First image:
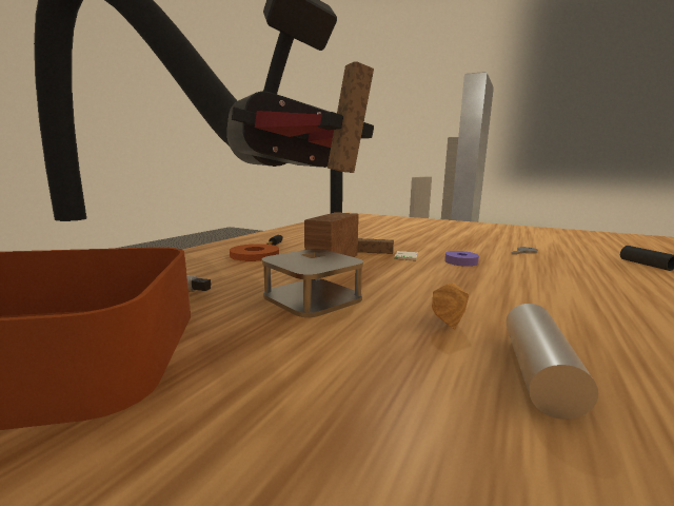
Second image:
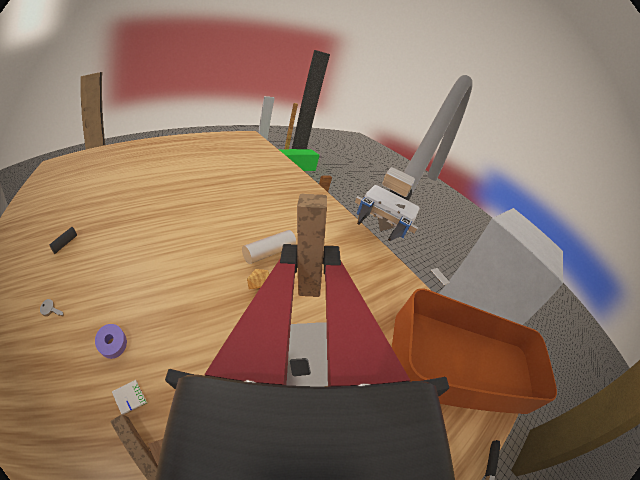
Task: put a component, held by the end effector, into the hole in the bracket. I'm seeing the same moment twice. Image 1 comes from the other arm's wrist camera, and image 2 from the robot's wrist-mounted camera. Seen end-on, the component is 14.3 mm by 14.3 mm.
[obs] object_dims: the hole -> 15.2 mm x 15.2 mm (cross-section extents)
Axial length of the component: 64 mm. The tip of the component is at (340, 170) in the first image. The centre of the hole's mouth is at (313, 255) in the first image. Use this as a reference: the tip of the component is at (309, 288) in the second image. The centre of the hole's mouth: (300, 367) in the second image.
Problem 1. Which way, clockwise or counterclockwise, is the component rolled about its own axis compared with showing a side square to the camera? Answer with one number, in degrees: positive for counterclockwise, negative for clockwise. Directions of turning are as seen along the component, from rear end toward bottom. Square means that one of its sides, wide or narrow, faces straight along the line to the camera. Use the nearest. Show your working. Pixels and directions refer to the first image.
Across its bottom, its midline runs from (331, 168) to (349, 172)
Square to the camera, that would run from (329, 168) to (351, 172)
So it's rolled about 28° counterclockwise
Answer: 28
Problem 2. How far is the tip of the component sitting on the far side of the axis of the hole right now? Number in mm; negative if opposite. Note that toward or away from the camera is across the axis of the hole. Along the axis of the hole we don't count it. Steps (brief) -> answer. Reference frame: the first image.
The first image: bottom at (340, 170), hole at (313, 255)
The second image: bottom at (309, 288), hole at (300, 367)
Let g be the gap along the axis, d the offset away from the first image's camera, and s the offset to the right in the first image
s ≈ 19.1 mm
In the first image it looks 55.9 mm out along the axis: 0.97 g + 0.24 d - 0.01 s = 55.9
In the second image it looks 49.1 mm out along the axis: 0.4 g - 0.91 d + 0.12 s = 49.1
Solving: g = 63.6 mm, d = -23.5 mm
Answer: -23.5
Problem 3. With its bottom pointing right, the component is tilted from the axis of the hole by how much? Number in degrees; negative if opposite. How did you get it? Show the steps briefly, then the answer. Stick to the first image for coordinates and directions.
Bottom at (340, 170)
50 mm back along its center line: (355, 90)
If it were straight, that would be at (341, 88)
The difference has a component of 13.7 px right
At about 1.58 px/mm, that's 13.7 / 1.58 = 8.7 mm
Its rear end leans asin(8.7 / 50) = 10° that way, so its bottom points left
Answer: -10
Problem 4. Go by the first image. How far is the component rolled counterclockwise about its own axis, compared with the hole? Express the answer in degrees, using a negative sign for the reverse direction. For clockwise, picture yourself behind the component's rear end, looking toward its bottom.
-15
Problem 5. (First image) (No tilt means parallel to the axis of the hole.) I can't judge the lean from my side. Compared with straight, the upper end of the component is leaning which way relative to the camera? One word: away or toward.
away
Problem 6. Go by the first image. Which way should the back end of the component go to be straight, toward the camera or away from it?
Toward the camera, by 3°.
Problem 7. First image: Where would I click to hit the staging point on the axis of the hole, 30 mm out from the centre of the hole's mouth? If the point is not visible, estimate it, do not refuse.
(313, 216)
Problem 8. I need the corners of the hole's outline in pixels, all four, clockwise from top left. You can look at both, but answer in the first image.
(299, 254), (315, 252), (327, 255), (311, 258)
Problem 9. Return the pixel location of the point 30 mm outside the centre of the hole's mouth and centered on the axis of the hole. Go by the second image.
(307, 351)
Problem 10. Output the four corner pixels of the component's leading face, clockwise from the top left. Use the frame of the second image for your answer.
(299, 279), (320, 281), (320, 297), (297, 295)
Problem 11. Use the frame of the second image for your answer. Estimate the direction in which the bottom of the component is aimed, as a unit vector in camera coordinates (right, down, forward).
[-0.05, 0.80, 0.59]
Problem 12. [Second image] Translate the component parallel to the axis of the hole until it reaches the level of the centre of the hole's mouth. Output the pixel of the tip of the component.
(294, 334)
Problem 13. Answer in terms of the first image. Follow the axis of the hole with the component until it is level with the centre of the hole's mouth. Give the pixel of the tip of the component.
(339, 263)
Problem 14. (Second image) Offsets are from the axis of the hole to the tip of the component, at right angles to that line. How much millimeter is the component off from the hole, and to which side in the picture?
13.6 mm to the left
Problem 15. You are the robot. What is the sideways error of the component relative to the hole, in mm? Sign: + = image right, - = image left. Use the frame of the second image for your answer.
-13.6 mm
